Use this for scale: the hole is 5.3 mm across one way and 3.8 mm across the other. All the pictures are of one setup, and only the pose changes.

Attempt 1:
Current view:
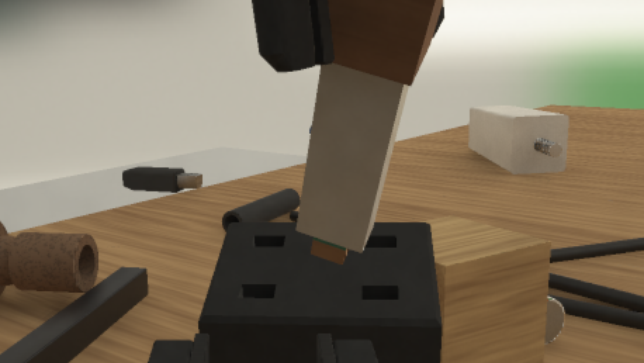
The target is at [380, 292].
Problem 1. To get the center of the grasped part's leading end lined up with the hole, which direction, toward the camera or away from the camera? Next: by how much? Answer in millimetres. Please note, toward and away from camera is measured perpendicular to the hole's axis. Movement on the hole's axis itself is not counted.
4.6 mm away

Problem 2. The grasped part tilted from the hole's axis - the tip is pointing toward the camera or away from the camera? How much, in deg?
18.4° away

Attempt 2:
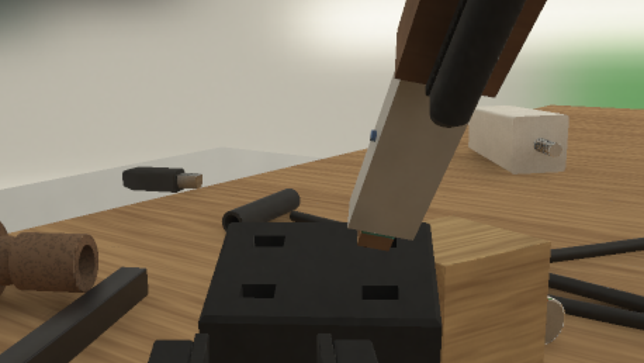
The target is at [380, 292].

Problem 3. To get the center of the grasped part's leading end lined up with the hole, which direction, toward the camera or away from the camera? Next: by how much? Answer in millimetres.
0.9 mm toward

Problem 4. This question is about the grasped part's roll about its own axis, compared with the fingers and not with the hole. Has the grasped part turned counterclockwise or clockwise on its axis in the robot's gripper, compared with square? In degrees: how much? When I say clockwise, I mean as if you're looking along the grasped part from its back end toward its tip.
0.0°

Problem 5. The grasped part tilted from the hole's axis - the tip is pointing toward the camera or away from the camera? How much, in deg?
22.9° away

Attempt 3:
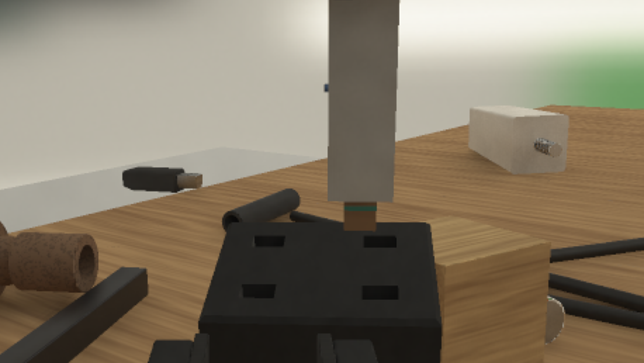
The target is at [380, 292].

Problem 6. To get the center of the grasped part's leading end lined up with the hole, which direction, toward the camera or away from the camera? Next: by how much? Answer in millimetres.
4.0 mm toward

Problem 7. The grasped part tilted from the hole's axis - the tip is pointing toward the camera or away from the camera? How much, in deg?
9.8° toward
